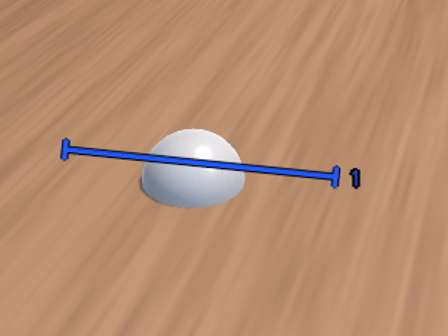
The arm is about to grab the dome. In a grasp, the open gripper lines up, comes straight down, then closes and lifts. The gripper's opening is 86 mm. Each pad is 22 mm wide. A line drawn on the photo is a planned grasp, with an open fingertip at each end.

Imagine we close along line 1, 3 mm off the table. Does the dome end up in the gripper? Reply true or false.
true
